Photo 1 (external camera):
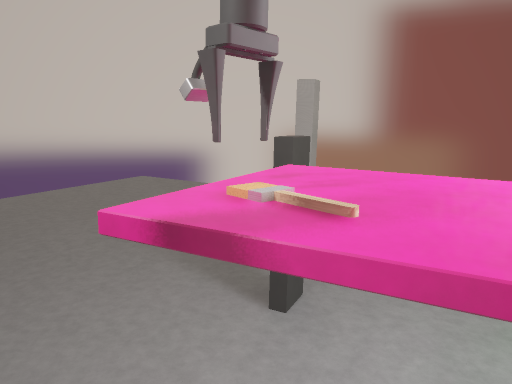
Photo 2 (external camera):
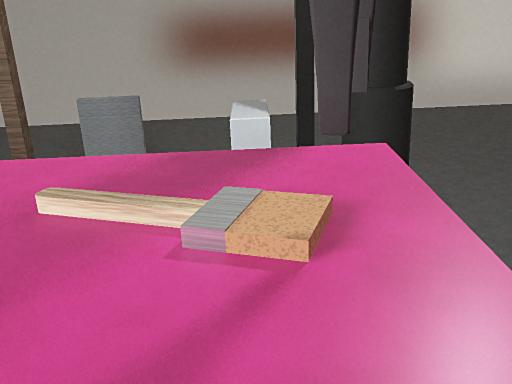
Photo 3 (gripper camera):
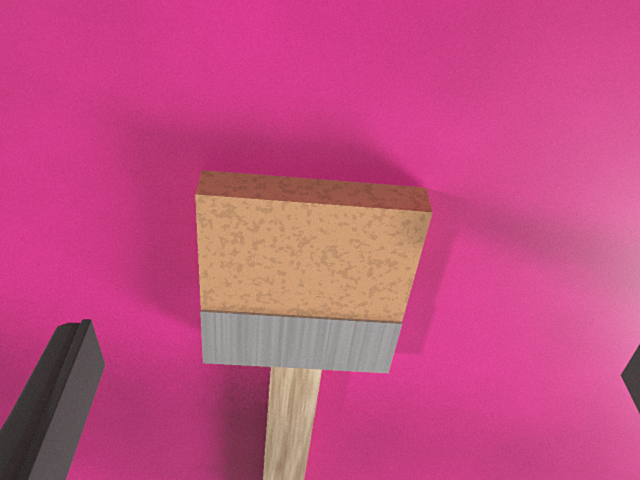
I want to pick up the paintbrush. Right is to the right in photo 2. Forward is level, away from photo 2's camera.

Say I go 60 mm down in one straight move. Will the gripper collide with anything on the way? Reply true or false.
false
